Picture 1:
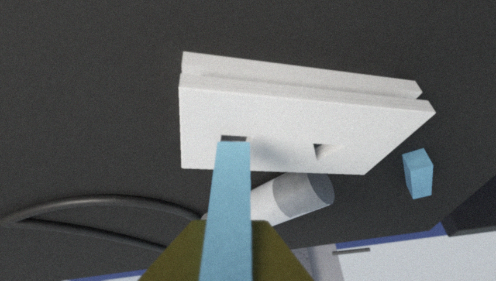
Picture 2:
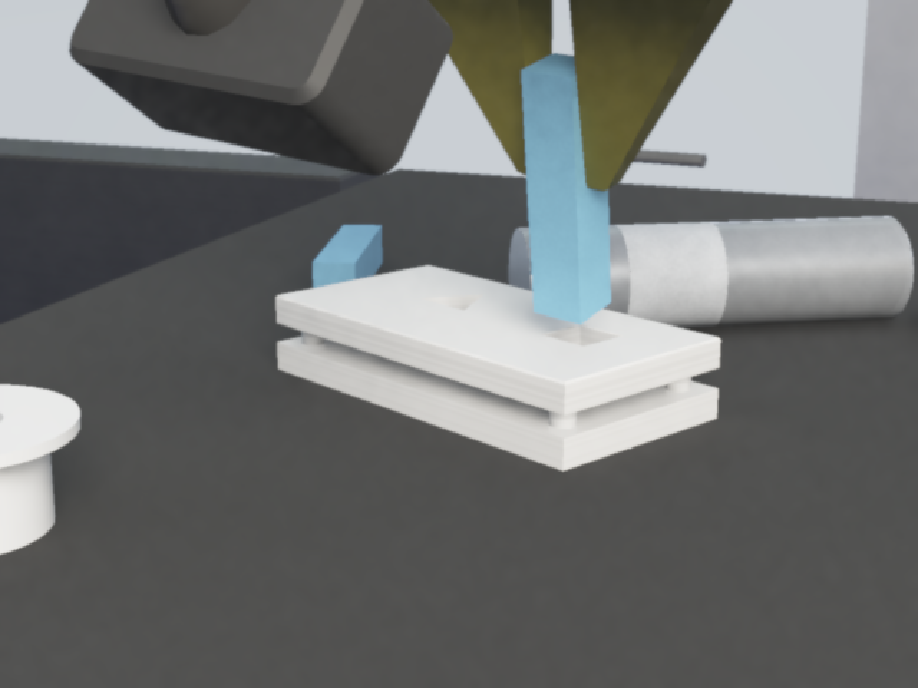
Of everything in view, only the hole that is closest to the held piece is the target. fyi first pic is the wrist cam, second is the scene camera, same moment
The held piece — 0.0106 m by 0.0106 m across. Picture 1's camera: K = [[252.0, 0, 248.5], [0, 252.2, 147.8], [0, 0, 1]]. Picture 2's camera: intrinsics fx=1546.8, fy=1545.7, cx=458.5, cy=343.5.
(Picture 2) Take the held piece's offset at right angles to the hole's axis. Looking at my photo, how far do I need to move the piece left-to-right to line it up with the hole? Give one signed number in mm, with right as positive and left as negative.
+2.0 mm

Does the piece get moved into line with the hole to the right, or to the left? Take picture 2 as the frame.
right

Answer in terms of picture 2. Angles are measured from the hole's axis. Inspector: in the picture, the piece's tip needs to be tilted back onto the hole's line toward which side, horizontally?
Left

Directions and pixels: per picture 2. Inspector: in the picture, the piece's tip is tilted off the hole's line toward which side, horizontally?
Right

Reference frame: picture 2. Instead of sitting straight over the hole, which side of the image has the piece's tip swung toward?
Right

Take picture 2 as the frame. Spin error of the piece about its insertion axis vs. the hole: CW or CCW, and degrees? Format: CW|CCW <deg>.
CCW 10.1

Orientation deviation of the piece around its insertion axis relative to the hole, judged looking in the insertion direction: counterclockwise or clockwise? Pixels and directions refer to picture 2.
counterclockwise

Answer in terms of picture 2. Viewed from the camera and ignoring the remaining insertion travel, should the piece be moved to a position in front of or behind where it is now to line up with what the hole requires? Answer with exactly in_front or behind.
behind

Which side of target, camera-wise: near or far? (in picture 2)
Near.

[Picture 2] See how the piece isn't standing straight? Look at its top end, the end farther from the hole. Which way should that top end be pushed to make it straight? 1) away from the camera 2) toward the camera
1
